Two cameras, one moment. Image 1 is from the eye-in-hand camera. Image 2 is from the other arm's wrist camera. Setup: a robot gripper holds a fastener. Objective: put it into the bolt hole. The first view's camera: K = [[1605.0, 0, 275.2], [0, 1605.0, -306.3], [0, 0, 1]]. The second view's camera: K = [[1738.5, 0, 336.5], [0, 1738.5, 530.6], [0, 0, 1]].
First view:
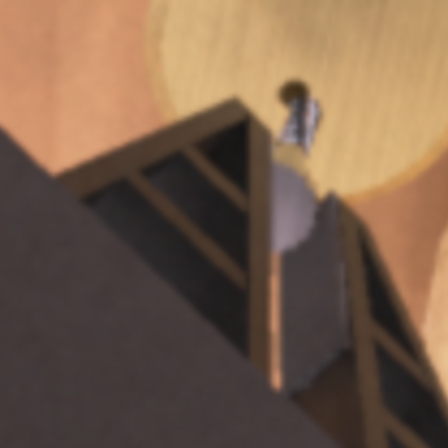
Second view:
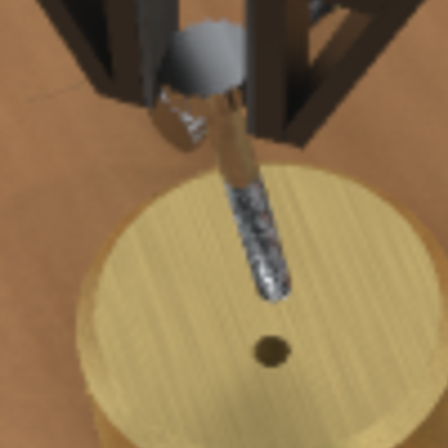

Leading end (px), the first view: (306, 111)
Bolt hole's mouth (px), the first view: (294, 94)
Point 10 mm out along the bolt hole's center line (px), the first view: (292, 136)
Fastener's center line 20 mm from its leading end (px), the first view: (280, 180)
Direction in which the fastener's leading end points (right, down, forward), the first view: [0.12, -0.02, 0.99]
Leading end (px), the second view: (275, 288)
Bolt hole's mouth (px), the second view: (271, 351)
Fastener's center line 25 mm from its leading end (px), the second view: (210, 72)
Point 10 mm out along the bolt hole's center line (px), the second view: (267, 284)
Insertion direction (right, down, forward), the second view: [0.00, 0.44, 0.90]
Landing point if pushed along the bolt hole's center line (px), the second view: (277, 334)
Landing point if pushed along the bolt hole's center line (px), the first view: (306, 83)
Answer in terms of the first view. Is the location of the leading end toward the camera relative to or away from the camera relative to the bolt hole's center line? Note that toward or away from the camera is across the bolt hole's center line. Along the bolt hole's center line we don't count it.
Toward
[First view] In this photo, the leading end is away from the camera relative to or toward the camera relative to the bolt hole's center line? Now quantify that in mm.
Toward, 1.2 mm
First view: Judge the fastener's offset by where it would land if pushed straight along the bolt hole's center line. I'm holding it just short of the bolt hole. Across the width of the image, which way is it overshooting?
To the right.
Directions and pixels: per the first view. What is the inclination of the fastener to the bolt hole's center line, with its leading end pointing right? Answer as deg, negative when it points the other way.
6
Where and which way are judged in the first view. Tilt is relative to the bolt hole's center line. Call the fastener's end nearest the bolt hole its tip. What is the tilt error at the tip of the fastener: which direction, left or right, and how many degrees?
Right, 6°
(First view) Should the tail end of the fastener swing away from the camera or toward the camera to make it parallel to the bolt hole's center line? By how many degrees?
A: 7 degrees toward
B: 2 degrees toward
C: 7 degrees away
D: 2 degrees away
C
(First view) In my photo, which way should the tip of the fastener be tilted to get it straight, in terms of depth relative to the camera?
Toward the camera
